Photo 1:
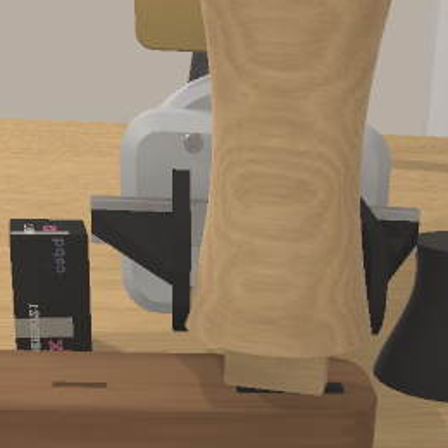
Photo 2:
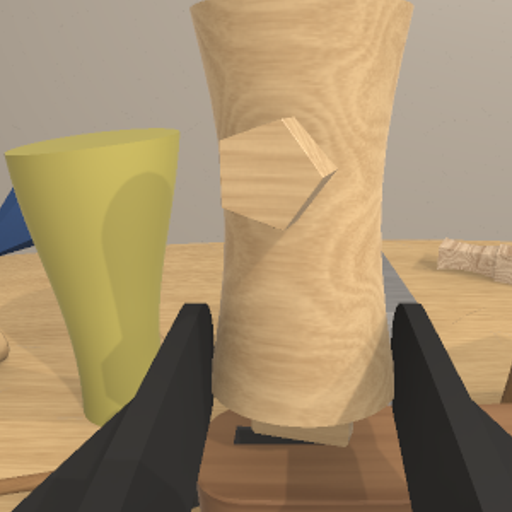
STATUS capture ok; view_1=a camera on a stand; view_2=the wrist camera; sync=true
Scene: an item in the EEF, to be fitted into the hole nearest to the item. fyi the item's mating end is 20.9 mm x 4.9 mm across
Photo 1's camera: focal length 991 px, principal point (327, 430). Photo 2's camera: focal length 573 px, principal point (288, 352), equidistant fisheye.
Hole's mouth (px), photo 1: (290, 387)
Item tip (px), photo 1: (275, 386)
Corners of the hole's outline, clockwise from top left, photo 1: (238, 382), (339, 383), (342, 392), (239, 391)
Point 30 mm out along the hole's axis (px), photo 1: (297, 246)
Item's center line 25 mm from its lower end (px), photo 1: (281, 270)
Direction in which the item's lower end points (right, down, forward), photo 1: [-0.07, 0.90, 0.42]
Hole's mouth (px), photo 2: (287, 435)
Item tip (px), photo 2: (302, 434)
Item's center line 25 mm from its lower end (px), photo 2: (302, 326)
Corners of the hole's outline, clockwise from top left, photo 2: (238, 427), (337, 428), (338, 443), (236, 442)
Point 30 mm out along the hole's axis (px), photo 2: (286, 305)
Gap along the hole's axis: 0.3 mm
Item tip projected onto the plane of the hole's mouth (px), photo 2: (302, 435)
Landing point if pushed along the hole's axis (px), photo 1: (275, 387)
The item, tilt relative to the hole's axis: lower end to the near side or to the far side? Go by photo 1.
Far side
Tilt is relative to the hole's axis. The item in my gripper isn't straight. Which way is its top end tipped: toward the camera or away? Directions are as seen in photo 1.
Toward the camera.
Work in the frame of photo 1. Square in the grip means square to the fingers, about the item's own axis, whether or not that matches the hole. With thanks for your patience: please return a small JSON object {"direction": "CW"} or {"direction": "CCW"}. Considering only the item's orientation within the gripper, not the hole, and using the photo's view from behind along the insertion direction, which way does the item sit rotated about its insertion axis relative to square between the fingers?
{"direction": "CW"}
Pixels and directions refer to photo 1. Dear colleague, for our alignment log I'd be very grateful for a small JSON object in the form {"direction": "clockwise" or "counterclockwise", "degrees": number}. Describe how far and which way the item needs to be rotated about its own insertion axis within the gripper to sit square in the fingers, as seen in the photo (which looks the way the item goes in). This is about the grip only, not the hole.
{"direction": "counterclockwise", "degrees": 15}
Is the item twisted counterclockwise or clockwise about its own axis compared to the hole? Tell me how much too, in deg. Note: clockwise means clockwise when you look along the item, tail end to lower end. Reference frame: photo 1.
Clockwise, 15°
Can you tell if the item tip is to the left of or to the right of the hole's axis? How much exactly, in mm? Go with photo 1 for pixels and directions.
Left, 3.1 mm
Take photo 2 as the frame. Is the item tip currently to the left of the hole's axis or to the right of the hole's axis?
Right
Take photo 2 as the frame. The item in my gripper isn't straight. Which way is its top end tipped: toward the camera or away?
Away from the camera.
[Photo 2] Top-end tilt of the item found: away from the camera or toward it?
The top end is tilted 2° away from the camera.
